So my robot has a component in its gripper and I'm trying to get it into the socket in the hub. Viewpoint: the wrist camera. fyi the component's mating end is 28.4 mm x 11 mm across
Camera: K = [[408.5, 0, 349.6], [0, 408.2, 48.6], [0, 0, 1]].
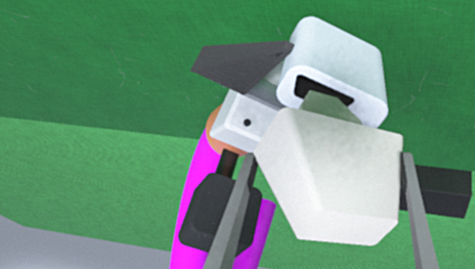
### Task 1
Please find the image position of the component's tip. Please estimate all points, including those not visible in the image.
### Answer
x=321, y=98
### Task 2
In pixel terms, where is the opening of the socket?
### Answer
x=321, y=95
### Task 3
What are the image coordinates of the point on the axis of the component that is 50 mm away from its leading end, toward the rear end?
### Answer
x=343, y=203
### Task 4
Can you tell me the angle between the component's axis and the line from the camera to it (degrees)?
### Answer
45°
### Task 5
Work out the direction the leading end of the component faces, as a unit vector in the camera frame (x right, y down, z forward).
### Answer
[-0.20, -0.61, 0.77]
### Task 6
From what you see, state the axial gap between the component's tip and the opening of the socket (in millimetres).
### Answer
11.7 mm
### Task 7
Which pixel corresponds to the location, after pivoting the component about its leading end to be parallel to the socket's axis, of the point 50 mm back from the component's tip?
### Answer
x=311, y=194
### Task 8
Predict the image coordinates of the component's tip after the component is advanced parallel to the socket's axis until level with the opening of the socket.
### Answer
x=322, y=82
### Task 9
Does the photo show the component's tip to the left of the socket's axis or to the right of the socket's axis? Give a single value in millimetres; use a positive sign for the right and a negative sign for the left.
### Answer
0.0
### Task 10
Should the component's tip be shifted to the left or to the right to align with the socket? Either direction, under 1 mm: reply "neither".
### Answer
neither
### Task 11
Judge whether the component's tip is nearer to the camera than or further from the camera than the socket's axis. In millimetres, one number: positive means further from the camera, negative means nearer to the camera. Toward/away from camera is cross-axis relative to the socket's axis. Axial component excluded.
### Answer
-7.5
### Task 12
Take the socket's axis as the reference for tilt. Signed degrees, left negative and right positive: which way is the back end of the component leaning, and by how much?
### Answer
+12°
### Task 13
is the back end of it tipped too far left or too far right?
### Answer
right
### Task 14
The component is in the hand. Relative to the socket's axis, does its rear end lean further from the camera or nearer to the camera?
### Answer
Further
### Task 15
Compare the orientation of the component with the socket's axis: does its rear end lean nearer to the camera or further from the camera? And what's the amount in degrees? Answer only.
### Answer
Further, 6°
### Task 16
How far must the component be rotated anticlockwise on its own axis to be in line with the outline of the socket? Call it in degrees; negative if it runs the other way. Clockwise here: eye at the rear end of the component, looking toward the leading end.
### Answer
0
